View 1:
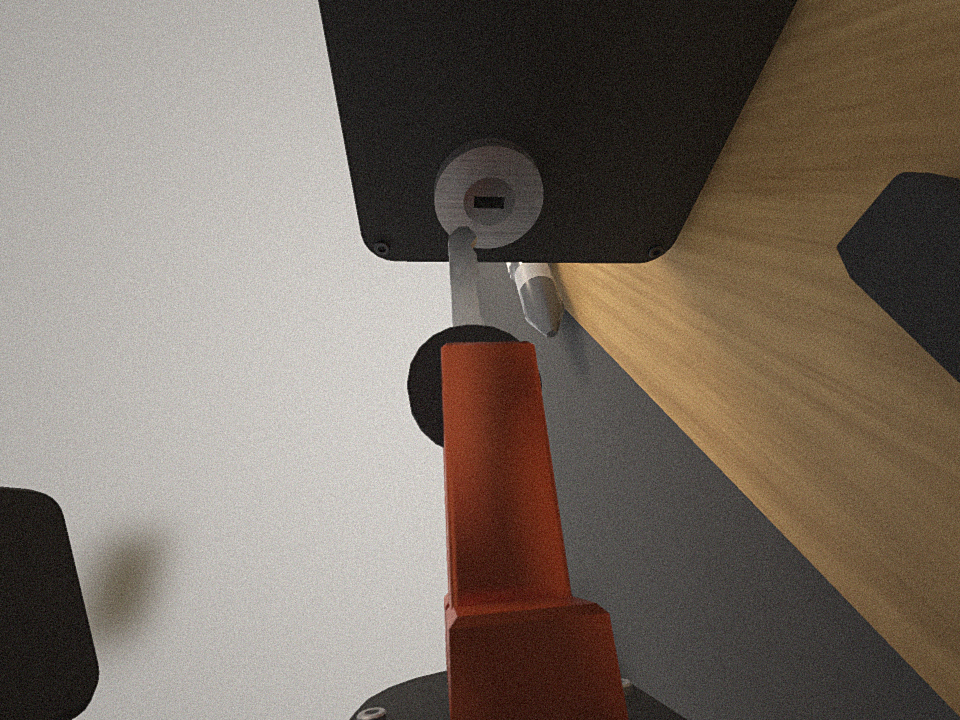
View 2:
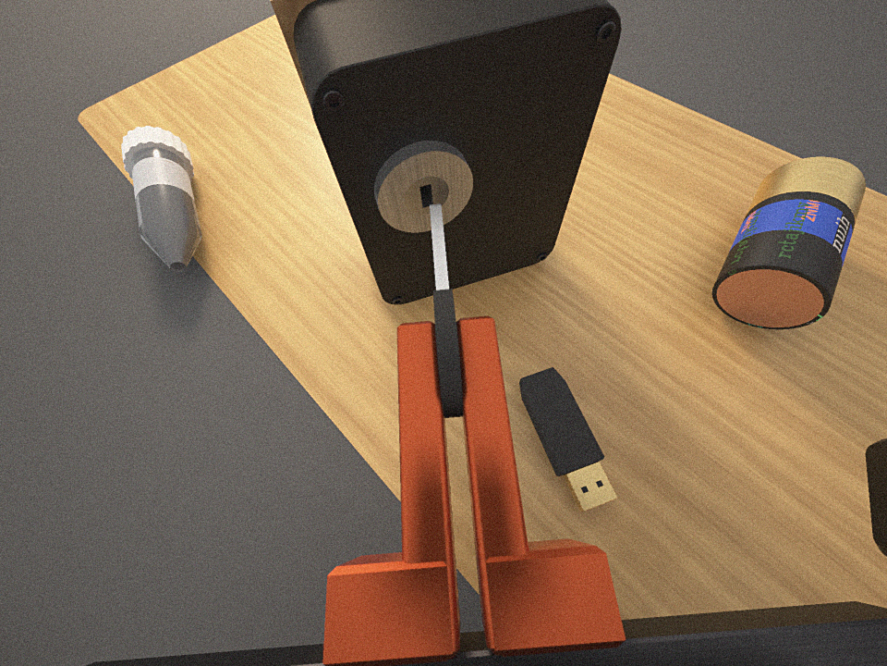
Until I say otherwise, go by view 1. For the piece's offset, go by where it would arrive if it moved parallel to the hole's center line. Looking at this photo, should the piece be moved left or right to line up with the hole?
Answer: It should be moved right.
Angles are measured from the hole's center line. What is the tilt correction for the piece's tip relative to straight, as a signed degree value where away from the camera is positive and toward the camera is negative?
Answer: +13.6°
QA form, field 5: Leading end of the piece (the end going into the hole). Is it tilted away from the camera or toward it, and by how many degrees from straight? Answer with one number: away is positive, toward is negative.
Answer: -13.6°
